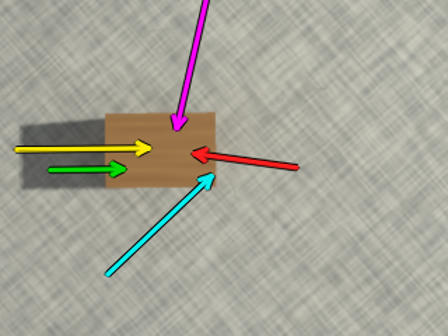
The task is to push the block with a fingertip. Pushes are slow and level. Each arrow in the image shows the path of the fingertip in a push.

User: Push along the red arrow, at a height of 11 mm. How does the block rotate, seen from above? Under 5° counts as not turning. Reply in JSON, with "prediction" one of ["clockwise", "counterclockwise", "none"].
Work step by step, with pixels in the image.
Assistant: The push goes from (296, 167) to (194, 153).
In the image, it goes mostly left.
The center of mass is at (158, 149).
The push's line passes through the center of mass.
Pushing left, through the center of mass, slides it with almost no turn.
Answer: {"prediction": "none"}
